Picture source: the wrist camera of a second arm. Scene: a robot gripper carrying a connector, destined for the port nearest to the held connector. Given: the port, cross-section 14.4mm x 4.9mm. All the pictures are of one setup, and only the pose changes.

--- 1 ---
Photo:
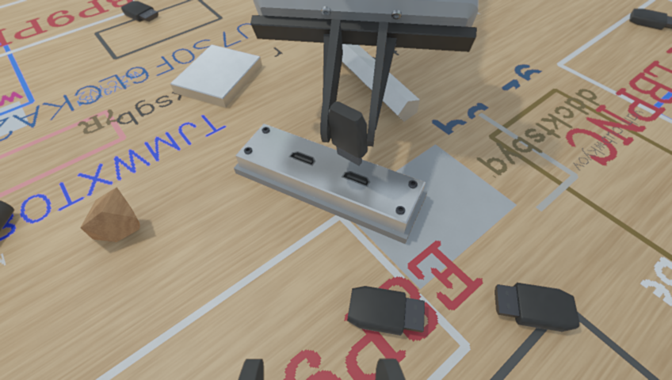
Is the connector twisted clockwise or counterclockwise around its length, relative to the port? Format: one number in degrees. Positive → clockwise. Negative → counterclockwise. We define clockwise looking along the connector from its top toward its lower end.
11
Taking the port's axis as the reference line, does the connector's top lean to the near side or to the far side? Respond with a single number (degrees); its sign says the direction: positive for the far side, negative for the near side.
-6
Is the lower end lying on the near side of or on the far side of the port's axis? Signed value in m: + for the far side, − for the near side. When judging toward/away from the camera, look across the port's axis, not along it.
0.0010
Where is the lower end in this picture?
x=350, y=157
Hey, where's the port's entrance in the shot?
x=356, y=178
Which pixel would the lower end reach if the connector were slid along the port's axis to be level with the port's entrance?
x=350, y=176
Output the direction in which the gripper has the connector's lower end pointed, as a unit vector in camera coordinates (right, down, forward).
[0.09, 0.52, 0.85]
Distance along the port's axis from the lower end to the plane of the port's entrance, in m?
0.0158 m

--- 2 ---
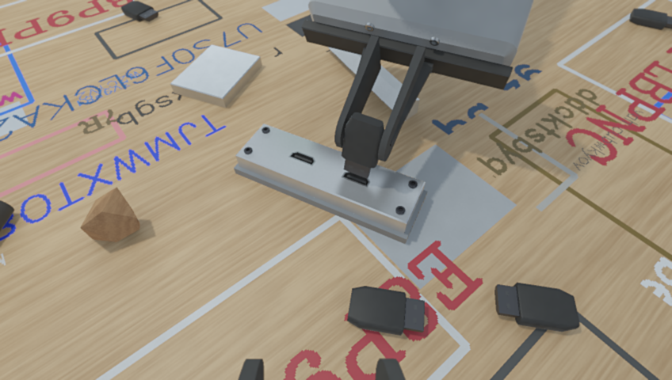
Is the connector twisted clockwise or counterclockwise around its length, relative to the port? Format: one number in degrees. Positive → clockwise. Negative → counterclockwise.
-3
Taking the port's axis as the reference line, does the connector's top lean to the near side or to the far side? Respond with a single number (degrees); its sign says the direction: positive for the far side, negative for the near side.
8
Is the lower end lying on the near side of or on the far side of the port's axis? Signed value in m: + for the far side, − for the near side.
0.0000
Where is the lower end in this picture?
x=356, y=172
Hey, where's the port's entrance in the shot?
x=356, y=178
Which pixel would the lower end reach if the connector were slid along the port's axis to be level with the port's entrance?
x=356, y=178
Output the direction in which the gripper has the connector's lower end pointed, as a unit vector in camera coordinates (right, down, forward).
[-0.11, 0.69, 0.72]
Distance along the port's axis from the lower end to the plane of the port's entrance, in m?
0.0053 m

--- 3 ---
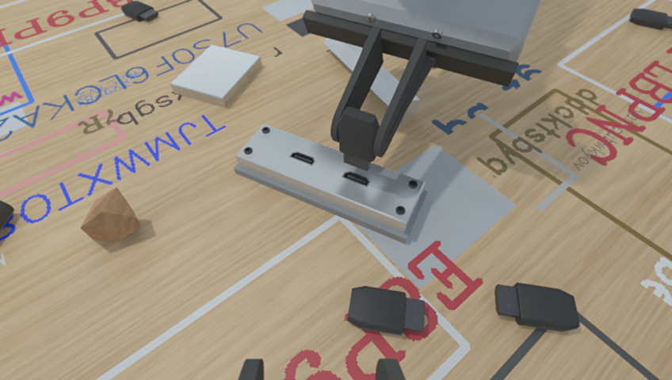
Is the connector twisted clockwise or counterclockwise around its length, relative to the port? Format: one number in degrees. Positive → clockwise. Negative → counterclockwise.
0
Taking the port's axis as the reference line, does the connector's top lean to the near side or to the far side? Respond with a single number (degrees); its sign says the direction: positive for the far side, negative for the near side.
0
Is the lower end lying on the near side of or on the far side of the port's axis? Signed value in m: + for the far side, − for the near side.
0.0000
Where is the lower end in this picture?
x=357, y=164
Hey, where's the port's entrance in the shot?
x=356, y=178
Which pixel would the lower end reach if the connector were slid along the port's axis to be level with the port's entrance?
x=356, y=178
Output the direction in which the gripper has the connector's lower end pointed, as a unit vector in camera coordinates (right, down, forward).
[0.01, 0.60, 0.80]
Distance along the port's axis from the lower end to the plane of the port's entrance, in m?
0.0117 m

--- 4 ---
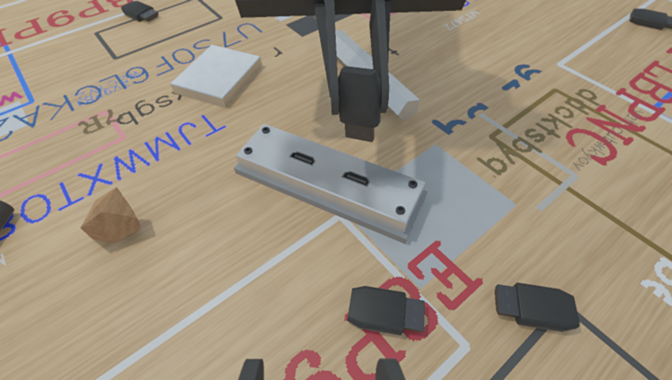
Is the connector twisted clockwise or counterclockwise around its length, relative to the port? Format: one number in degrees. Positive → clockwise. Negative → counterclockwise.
-3
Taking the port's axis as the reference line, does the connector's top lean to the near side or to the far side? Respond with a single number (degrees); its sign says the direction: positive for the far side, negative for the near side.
11
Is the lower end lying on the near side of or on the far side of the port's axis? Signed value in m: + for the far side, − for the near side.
0.0016
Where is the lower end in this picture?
x=360, y=137
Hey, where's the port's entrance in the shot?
x=356, y=178
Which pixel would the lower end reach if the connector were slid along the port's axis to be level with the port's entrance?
x=358, y=176
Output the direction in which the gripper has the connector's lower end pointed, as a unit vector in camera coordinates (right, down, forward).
[0.08, 0.74, 0.67]
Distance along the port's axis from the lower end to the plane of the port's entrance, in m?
0.0299 m

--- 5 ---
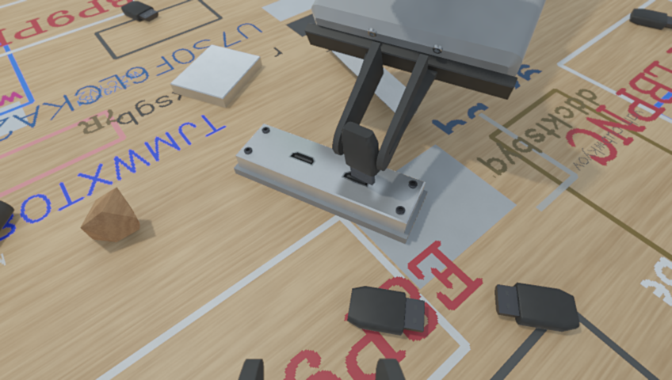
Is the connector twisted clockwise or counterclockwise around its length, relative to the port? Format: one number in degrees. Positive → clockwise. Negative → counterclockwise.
12
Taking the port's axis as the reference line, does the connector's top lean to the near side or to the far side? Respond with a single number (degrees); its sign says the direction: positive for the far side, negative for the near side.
3
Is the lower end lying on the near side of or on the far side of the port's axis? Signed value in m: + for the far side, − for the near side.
-0.0027
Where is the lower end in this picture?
x=364, y=178
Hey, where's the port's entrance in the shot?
x=356, y=178
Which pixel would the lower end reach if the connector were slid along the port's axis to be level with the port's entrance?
x=363, y=182
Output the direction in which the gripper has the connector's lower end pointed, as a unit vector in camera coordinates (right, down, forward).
[0.14, 0.63, 0.76]
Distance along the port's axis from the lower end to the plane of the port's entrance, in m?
0.0039 m

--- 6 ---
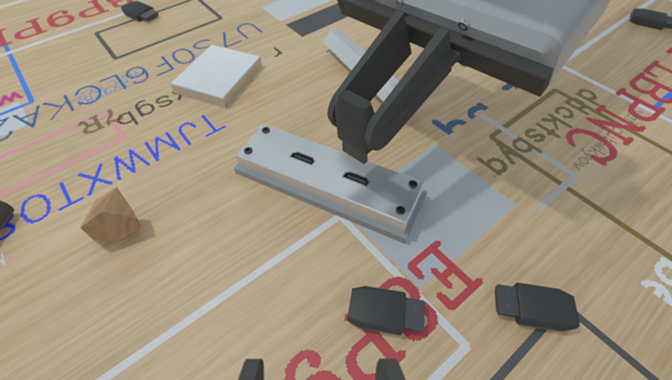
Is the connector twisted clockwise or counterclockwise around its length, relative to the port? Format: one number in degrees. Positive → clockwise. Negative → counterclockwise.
16
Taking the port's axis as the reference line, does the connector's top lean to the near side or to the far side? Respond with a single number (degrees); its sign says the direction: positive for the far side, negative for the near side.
1
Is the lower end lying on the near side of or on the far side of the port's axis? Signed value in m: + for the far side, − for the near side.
-0.0044
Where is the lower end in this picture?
x=356, y=155
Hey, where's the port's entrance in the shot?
x=356, y=178
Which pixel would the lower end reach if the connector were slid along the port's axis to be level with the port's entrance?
x=354, y=184
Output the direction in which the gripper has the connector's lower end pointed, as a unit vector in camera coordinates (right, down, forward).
[0.06, 0.61, 0.79]
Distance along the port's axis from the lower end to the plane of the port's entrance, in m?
0.0235 m

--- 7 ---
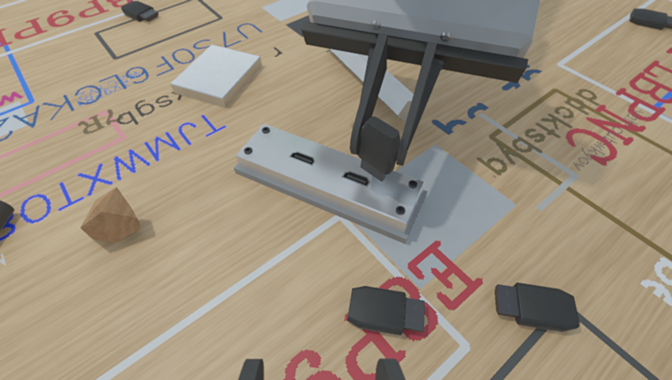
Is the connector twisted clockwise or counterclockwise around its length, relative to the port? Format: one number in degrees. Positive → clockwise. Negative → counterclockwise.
13
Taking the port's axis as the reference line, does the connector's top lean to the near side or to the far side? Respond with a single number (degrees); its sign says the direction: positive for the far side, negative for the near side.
-4
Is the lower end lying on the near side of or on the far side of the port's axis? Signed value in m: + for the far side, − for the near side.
-0.0045
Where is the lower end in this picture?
x=373, y=172
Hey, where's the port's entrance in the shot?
x=356, y=178
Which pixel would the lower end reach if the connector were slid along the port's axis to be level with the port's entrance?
x=372, y=185
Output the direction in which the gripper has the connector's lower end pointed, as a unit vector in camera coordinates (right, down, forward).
[-0.04, 0.53, 0.84]
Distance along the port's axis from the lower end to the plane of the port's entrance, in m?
0.0116 m

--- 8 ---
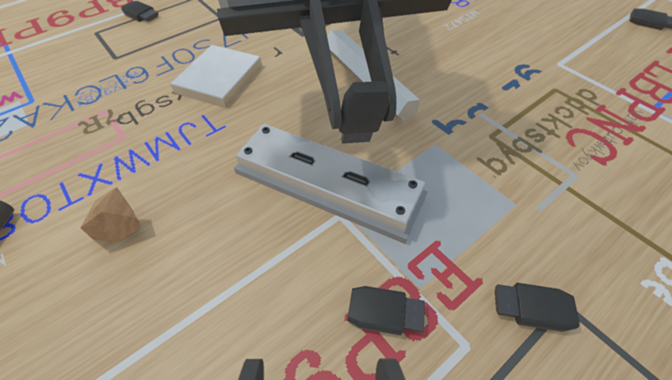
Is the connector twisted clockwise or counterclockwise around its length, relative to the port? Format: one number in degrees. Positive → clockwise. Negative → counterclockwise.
-38
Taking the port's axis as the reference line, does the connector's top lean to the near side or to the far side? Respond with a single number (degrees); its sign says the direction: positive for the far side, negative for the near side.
-6
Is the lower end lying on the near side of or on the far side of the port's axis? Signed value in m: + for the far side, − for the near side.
-0.0008
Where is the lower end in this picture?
x=354, y=139
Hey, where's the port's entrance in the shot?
x=356, y=178
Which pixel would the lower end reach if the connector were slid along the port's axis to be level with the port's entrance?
x=353, y=179
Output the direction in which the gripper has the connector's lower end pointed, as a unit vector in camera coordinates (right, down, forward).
[-0.14, 0.50, 0.86]
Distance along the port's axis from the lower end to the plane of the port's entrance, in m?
0.0309 m
